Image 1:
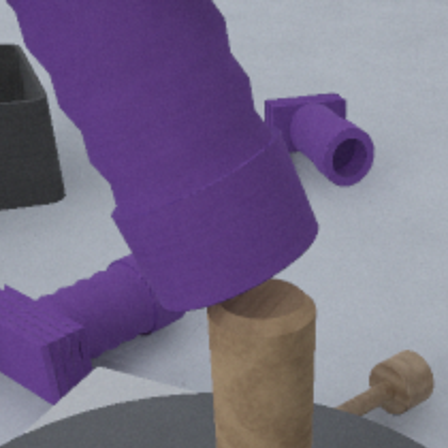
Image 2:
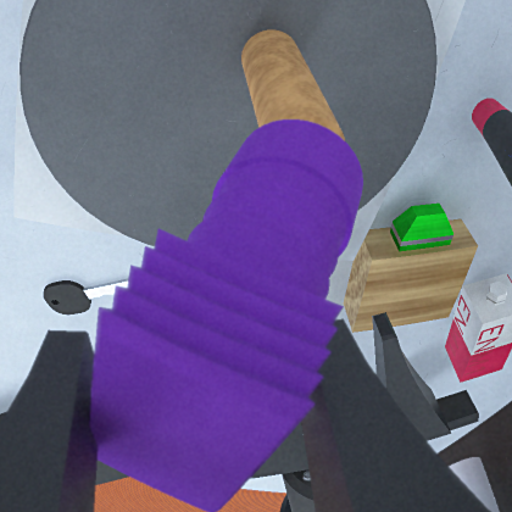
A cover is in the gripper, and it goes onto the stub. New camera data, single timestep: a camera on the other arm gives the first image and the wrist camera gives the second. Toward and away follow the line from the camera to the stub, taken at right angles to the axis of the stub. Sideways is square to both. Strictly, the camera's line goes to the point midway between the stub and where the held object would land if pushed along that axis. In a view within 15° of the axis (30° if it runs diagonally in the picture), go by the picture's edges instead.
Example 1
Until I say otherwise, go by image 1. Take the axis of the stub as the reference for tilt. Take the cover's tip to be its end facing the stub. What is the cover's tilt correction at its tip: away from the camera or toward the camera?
The tip needs 7° away from the camera.
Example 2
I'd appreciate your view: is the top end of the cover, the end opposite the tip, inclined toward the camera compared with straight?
No
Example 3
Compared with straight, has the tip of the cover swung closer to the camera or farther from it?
closer
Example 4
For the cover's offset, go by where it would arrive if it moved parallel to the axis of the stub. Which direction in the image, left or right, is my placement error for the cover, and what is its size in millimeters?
Left, 3.4 mm
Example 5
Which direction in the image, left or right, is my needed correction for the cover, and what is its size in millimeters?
Right, 3.4 mm
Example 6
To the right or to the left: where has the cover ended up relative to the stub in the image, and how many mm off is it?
To the left, 3.4 mm
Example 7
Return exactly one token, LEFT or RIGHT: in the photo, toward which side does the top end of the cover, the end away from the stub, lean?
LEFT
